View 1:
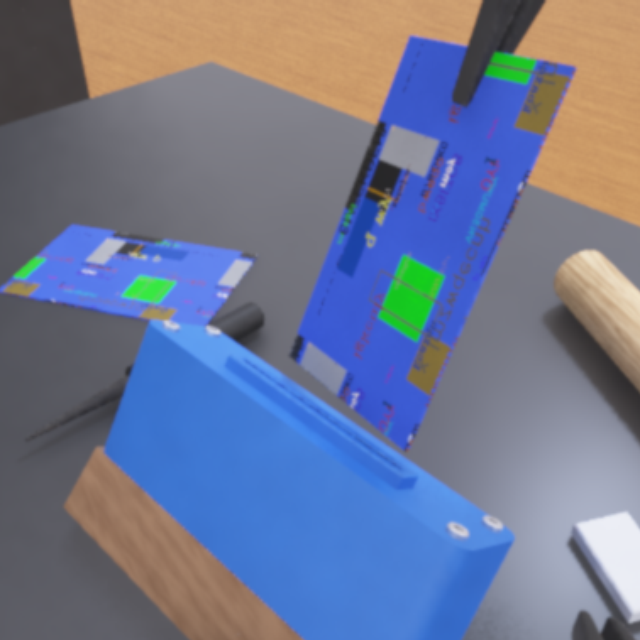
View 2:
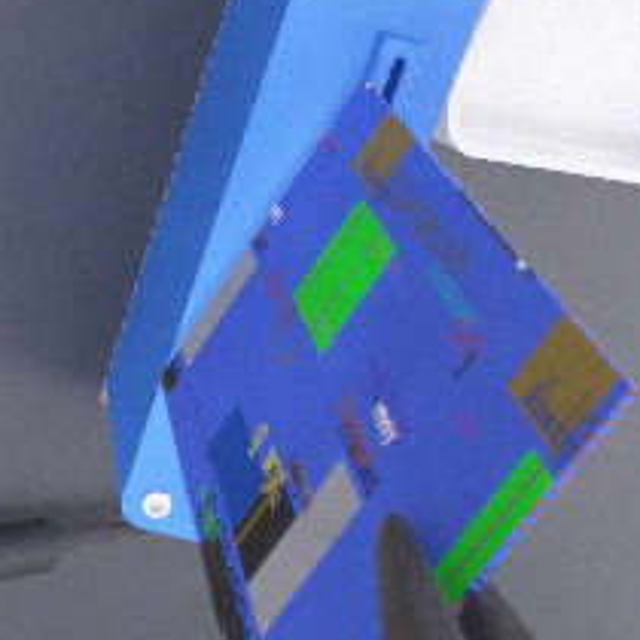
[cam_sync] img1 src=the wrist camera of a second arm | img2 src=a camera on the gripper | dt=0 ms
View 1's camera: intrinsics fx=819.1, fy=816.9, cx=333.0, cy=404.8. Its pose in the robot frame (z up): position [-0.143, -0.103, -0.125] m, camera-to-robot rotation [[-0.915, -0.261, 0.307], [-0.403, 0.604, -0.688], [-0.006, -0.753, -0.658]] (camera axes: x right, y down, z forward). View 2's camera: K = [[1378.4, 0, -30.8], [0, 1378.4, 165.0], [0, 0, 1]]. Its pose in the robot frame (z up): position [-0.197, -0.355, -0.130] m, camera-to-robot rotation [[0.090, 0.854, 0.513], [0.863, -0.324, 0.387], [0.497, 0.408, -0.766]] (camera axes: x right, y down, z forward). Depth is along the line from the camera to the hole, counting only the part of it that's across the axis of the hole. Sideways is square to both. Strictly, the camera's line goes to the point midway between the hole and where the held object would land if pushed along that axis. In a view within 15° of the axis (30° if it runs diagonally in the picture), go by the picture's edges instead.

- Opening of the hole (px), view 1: (317, 410)
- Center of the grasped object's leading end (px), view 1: (342, 399)
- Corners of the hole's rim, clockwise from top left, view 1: (243, 360), (248, 360), (402, 467), (398, 467)
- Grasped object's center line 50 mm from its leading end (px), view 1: (420, 207)
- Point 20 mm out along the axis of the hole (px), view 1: (350, 333)
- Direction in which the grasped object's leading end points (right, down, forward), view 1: [-0.36, 0.89, 0.28]
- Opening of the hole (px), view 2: (336, 234)
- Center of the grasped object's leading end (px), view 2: (259, 234)
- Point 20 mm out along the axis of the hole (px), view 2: (369, 290)
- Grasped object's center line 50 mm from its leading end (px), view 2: (341, 413)
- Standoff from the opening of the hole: 1.8 mm
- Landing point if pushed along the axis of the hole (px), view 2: (256, 230)
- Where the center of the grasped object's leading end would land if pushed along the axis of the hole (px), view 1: (339, 406)

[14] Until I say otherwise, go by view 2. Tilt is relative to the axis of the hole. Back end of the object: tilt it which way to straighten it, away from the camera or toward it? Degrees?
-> Toward the camera, 2°

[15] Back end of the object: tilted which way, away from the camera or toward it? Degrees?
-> Away from the camera, 2°

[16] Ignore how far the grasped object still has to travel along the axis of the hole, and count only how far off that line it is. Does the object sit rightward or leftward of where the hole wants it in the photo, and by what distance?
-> Leftward, 9.9 mm

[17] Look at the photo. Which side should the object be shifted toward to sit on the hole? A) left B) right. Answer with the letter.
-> B

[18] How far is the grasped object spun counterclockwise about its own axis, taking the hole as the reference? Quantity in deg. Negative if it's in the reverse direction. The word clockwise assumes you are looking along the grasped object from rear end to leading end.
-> -14

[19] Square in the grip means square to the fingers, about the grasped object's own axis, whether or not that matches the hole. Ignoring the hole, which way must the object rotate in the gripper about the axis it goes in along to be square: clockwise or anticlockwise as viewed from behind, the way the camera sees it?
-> anticlockwise

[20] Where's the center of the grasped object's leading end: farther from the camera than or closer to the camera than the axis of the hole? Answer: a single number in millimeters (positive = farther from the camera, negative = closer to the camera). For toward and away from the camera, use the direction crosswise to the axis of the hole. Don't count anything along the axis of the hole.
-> -6.1

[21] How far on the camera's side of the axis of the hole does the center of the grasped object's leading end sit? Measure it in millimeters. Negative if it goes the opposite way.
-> 6.1

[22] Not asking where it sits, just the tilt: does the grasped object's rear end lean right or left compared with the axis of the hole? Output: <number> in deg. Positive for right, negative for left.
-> 0
